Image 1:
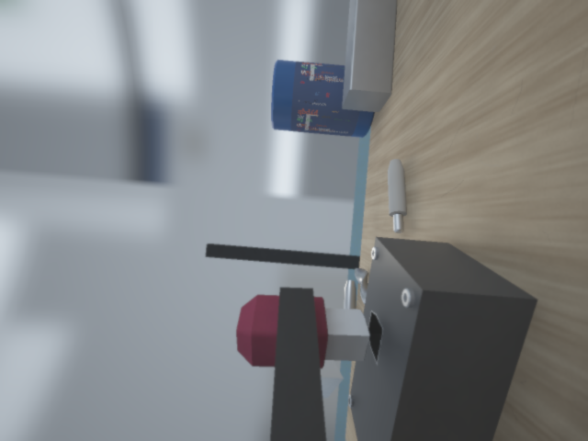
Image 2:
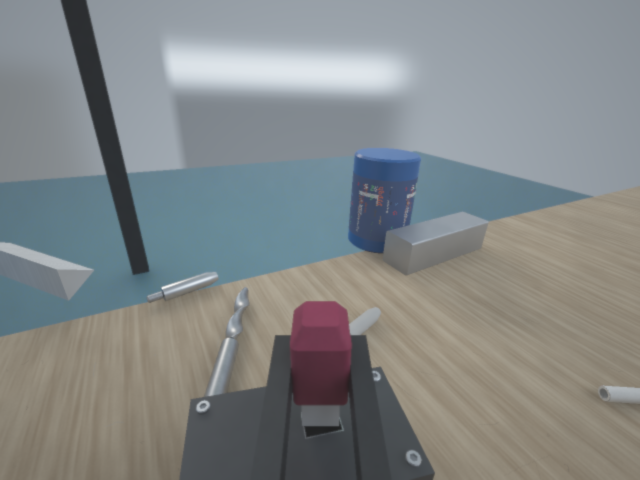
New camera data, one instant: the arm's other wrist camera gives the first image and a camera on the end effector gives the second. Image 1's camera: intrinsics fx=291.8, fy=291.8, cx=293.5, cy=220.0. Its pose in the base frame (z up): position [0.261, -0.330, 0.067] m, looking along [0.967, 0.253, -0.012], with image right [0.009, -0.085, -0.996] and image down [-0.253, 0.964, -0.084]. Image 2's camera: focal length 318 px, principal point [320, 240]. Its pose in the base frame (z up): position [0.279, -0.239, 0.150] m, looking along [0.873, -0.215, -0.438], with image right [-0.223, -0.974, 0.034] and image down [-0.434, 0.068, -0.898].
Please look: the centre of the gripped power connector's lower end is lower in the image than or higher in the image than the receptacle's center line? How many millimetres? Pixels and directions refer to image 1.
0 mm
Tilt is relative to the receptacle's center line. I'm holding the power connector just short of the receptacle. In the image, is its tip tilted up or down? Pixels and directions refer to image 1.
Up
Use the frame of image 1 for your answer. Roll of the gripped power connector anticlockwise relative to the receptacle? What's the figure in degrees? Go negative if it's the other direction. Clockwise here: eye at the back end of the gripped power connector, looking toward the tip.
-13
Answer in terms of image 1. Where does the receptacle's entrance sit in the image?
[374, 333]
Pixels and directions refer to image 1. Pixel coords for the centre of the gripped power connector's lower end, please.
[362, 332]
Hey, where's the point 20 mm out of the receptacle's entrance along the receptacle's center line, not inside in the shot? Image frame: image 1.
[323, 329]
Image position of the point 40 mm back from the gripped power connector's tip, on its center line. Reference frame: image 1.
[259, 329]
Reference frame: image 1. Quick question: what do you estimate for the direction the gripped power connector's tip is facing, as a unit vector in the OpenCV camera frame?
[1.00, 0.04, 0.02]
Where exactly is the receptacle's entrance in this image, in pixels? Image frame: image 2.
[319, 415]
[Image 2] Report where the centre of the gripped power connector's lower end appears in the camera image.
[320, 407]
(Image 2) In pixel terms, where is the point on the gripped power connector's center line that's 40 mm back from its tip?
[320, 331]
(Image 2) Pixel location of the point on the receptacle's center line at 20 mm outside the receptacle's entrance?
[321, 379]
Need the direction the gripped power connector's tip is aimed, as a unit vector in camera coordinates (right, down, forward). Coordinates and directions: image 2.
[0.00, 0.89, 0.46]
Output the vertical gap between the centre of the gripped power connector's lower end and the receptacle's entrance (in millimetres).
5 mm
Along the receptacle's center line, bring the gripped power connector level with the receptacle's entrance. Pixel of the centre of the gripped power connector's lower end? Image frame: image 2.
[320, 415]
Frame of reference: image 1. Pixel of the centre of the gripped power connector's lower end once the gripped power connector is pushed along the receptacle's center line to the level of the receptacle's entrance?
[374, 333]
